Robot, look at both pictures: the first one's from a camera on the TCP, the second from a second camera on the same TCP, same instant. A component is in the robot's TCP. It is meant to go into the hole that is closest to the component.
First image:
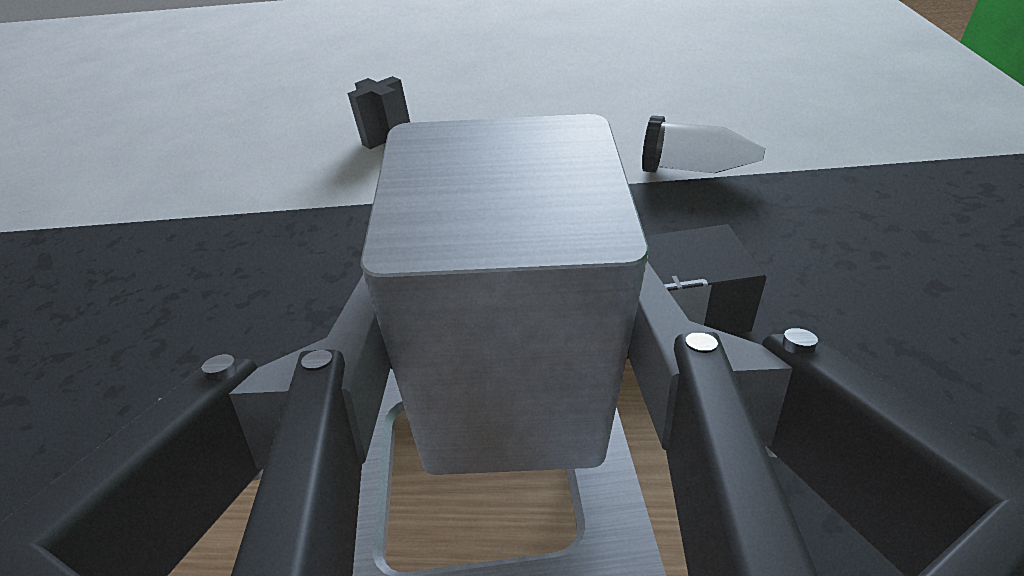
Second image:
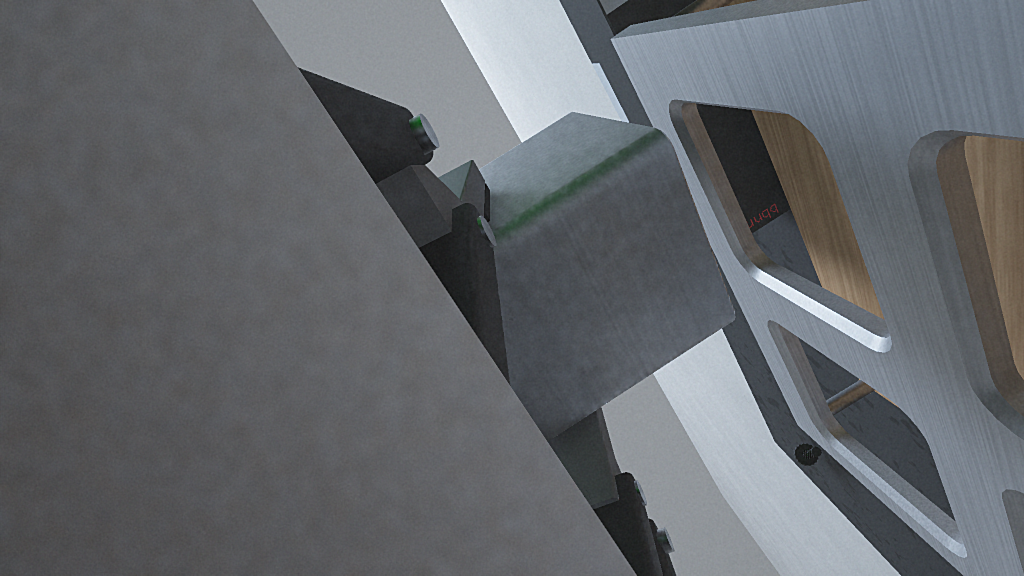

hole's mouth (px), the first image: (475, 466)
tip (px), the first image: (510, 392)
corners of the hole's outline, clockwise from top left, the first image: (391, 405), (550, 384), (581, 545), (378, 572)
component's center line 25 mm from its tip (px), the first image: (508, 332)
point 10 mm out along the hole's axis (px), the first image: (470, 446)
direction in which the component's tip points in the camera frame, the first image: [0.03, 0.69, 0.72]
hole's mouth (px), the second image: (766, 216)
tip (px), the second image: (647, 208)
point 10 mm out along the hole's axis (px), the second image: (725, 242)
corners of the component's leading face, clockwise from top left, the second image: (567, 109), (668, 128), (741, 325), (634, 257)
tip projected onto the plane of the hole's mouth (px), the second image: (722, 160)
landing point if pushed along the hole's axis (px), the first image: (516, 433)

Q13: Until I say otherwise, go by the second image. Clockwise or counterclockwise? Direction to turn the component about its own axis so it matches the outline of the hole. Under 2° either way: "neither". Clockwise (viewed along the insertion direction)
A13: counterclockwise

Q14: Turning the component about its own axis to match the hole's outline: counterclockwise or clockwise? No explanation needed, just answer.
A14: counterclockwise

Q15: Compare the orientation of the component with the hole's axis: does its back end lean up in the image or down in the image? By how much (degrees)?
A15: 0°

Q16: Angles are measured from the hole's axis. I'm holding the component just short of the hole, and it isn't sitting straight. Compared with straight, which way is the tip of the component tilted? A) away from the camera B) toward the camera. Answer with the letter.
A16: A

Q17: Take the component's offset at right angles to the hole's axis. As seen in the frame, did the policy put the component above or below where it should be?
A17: Above

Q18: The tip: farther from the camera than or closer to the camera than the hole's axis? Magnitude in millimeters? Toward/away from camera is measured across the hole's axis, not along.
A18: 1.9 mm farther

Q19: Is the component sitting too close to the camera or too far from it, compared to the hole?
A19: Too far

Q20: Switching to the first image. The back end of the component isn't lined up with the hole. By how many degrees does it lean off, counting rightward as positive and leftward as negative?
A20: +3°
